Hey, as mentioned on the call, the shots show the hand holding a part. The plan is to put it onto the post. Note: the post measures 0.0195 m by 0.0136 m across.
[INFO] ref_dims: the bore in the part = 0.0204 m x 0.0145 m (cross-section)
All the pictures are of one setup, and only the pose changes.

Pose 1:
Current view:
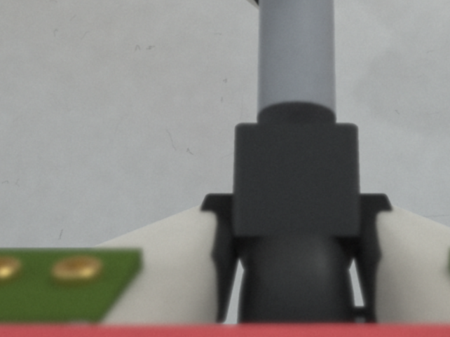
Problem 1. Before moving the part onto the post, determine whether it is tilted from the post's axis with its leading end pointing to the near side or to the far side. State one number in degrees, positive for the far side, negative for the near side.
0
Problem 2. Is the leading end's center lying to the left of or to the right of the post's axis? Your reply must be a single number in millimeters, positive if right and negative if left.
0
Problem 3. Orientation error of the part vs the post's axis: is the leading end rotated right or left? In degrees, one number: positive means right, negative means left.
0
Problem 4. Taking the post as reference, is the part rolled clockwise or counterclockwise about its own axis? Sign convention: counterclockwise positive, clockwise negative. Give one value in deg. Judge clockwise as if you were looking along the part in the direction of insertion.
0
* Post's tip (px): [296, 126]
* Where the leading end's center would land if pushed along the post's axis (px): [296, 126]

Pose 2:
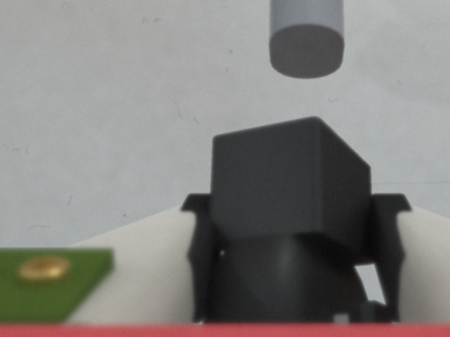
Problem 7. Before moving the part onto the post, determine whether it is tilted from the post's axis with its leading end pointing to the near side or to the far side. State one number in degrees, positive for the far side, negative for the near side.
0
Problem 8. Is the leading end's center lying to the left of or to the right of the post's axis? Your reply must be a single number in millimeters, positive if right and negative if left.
-2
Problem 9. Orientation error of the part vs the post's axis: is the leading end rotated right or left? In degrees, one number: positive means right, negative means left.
0
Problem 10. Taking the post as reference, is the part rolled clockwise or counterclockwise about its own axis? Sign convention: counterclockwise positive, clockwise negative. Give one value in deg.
25
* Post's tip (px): [306, 53]
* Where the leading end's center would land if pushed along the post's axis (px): [296, 49]

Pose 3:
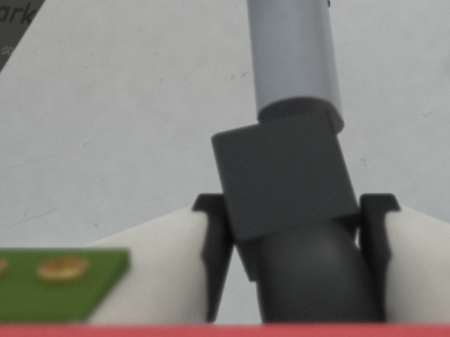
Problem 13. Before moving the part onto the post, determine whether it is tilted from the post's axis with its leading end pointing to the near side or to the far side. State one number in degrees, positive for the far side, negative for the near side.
2
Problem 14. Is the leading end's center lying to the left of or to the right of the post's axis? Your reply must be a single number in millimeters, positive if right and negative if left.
-5
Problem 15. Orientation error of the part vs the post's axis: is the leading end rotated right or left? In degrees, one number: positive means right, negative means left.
-9
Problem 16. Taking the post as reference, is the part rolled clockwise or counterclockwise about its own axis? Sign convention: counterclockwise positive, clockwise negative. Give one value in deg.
-17
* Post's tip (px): [301, 122]
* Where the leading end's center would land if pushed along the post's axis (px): [271, 127]

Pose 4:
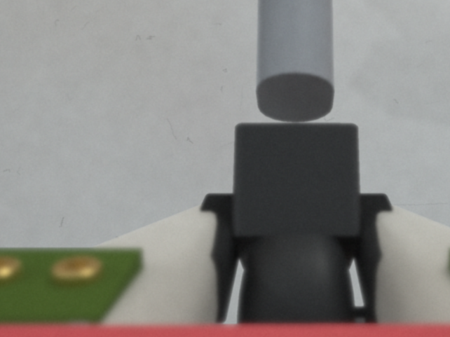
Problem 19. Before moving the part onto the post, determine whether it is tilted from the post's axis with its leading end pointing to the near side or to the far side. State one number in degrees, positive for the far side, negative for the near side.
0
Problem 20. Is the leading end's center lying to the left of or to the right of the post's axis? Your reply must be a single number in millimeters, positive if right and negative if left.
0
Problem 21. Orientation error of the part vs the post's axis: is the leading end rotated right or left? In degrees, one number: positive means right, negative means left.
0
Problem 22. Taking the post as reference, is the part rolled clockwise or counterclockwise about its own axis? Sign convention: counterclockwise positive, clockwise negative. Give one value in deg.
0
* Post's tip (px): [295, 99]
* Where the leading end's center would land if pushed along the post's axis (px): [296, 98]

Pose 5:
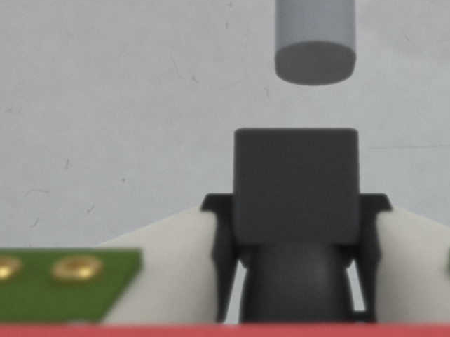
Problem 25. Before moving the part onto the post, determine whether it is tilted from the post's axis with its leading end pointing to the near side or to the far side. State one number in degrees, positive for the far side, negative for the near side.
3
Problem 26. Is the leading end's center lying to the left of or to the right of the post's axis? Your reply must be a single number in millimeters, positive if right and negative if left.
-3
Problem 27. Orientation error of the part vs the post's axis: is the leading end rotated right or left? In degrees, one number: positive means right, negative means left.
0
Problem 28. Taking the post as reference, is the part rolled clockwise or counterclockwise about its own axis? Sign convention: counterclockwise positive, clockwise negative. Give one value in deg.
0
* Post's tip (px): [314, 65]
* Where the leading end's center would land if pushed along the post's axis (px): [296, 73]

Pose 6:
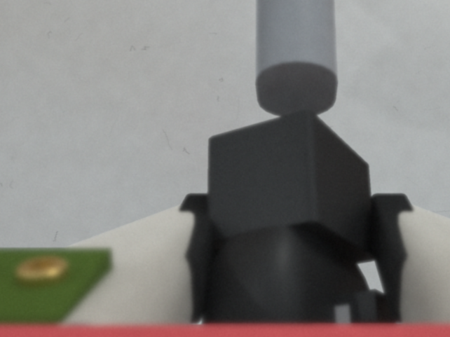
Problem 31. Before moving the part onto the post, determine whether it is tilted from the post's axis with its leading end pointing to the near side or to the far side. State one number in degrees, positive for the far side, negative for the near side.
2
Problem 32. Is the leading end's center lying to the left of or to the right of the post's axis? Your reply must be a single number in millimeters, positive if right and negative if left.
-1
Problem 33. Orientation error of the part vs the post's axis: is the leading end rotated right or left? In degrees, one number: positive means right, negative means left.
-1
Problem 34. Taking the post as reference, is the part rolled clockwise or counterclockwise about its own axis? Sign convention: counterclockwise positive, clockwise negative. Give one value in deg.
28
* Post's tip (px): [296, 92]
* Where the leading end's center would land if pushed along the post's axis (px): [292, 108]

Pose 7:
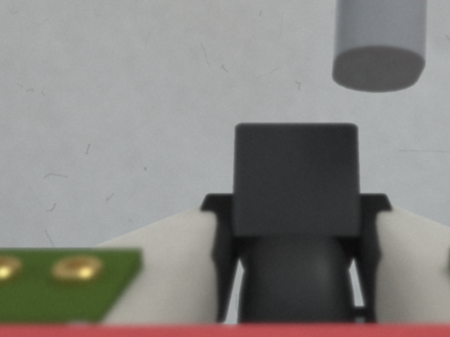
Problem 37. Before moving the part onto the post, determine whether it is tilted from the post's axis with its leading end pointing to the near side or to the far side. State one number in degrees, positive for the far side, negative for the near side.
8
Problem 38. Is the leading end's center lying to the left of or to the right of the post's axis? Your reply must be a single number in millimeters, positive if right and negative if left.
-12
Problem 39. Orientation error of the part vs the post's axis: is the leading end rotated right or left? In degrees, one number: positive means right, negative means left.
-4
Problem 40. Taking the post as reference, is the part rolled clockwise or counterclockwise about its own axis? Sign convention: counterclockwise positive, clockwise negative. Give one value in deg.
0
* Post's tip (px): [377, 71]
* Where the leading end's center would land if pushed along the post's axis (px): [300, 97]

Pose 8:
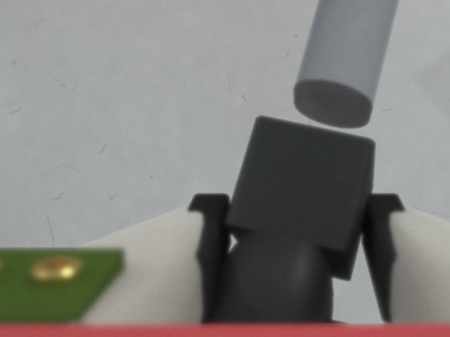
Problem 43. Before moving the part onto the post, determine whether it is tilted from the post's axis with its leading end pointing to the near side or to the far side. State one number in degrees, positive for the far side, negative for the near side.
1
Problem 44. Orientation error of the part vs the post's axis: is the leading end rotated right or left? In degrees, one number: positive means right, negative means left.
0
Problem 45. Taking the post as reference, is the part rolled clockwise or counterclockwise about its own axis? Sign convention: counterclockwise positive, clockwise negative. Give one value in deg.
5
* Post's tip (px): [332, 105]
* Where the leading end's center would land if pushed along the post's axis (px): [331, 111]
